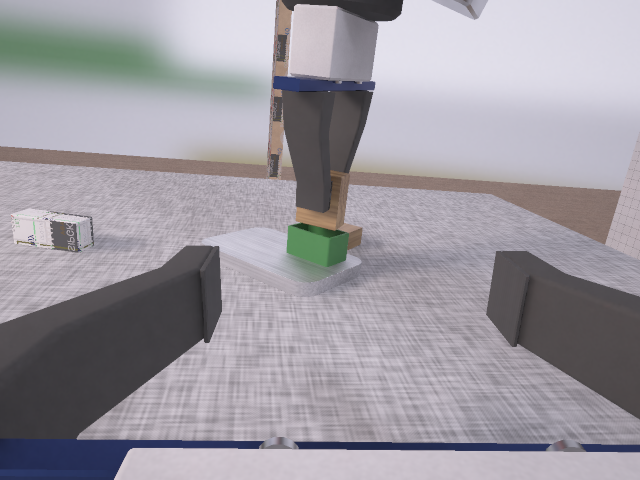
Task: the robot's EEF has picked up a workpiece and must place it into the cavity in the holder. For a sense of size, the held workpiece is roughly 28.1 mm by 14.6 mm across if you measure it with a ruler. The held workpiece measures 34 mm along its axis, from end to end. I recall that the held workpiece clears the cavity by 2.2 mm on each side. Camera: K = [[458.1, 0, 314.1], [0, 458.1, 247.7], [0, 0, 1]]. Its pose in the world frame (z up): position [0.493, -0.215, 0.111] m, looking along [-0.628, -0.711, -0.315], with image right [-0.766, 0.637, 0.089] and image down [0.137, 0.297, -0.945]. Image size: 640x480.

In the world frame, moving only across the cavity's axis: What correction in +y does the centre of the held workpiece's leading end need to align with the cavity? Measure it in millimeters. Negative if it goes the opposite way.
-1.4
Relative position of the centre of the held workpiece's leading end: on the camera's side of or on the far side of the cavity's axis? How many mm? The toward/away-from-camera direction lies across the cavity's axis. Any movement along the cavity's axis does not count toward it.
Can't tell exactly from this view: probably between 6.0 mm to the camera's side and 5.0 mm to the far side. I'd look again from closer, or from another side.
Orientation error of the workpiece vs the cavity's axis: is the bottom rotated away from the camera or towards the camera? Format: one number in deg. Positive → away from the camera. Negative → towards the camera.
3
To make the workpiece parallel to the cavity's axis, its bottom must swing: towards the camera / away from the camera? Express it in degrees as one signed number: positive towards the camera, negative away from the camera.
3
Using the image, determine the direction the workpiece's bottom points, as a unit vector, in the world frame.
[-0.03, -0.05, -1.00]
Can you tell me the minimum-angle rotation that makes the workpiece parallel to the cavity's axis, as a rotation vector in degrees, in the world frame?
[3, -2, 0]
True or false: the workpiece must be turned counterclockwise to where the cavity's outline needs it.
False
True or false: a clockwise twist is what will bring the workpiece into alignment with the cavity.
True
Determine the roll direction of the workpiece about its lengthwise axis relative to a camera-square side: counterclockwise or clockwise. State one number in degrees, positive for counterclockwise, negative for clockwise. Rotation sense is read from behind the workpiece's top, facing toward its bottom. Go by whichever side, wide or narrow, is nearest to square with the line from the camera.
-22
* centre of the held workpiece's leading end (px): (319, 223)
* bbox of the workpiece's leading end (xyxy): [296, 216, 342, 230]
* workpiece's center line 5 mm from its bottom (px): (320, 216)
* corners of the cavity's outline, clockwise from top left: (290, 225), (308, 221), (346, 232), (329, 237)
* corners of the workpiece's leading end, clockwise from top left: (296, 221), (305, 216), (342, 225), (334, 230)
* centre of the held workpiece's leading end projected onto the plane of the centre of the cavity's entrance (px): (318, 229)
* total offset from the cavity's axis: 1.6 mm
